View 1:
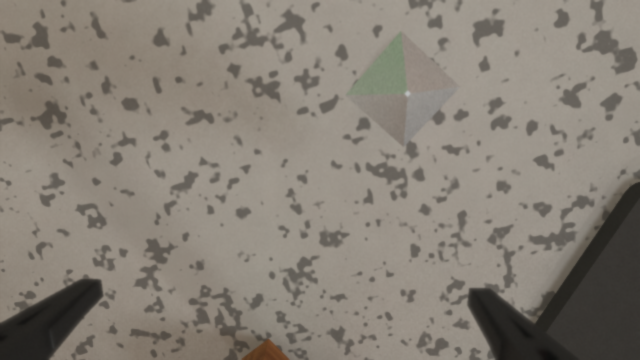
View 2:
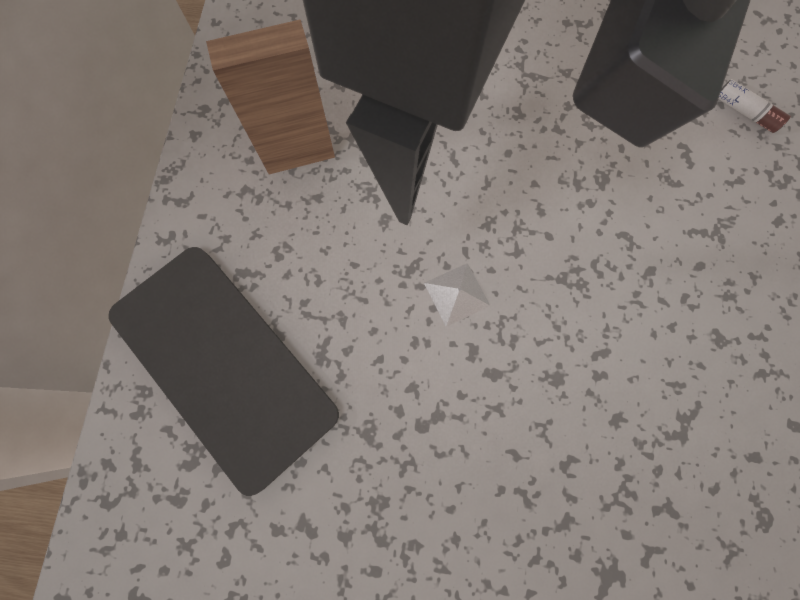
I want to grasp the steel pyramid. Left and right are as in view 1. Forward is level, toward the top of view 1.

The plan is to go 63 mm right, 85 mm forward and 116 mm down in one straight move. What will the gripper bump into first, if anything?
The table
